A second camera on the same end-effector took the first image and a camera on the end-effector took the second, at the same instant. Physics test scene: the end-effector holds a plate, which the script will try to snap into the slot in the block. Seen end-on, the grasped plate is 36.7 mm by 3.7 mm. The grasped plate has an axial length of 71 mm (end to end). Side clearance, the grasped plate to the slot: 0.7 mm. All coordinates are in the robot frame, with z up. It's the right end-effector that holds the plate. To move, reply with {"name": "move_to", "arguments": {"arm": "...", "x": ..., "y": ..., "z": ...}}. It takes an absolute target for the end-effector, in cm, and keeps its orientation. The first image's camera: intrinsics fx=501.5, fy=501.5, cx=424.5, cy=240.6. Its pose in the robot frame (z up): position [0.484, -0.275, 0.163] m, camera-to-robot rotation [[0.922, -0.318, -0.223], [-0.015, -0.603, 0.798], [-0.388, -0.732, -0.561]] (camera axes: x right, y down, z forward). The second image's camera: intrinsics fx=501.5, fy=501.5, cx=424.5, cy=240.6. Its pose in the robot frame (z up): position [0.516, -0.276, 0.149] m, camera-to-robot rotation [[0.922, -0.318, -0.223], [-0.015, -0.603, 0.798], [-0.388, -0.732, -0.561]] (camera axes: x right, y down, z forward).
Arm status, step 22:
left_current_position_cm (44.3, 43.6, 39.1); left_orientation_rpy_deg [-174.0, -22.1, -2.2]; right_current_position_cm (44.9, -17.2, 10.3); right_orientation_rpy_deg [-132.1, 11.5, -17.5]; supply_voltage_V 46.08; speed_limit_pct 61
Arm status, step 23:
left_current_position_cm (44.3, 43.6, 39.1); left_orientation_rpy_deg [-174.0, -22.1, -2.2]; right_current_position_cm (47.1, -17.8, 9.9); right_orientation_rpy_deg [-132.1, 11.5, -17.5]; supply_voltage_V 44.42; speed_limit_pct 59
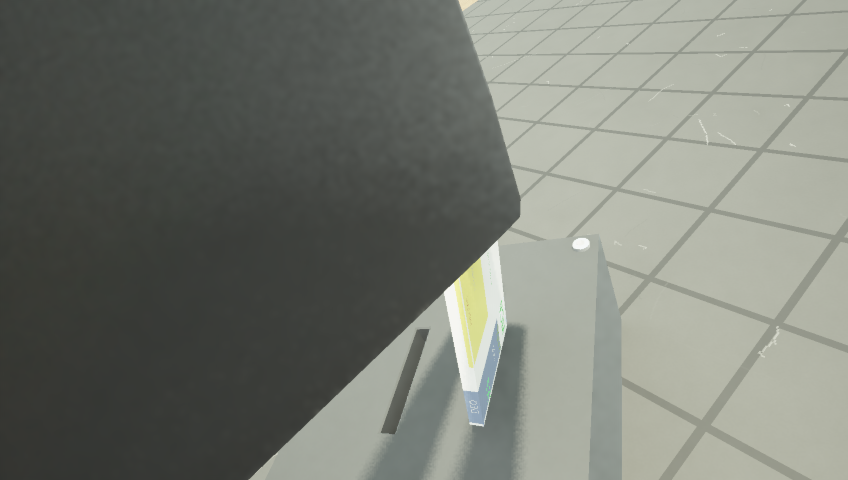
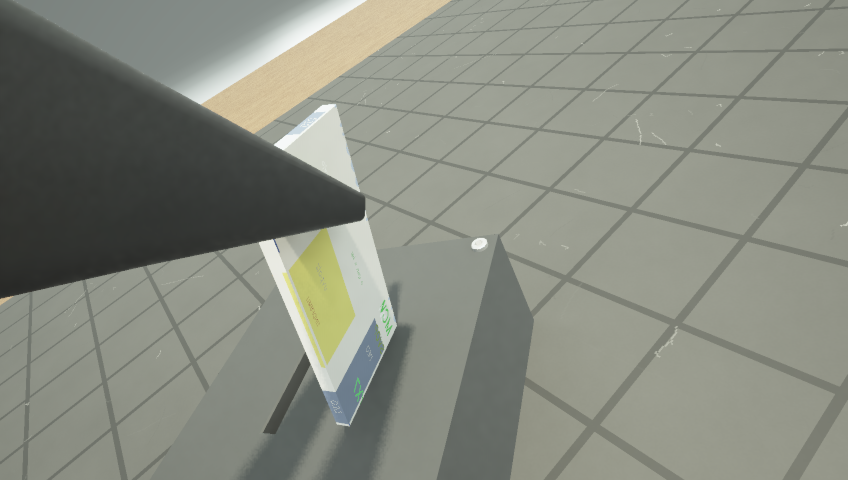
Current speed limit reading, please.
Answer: 59%
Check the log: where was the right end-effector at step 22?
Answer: (44.9, -17.2, 10.3)
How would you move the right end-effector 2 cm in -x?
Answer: {"name": "move_to", "arguments": {"arm": "right", "x": 45.1, "y": -17.8, "z": 9.9}}
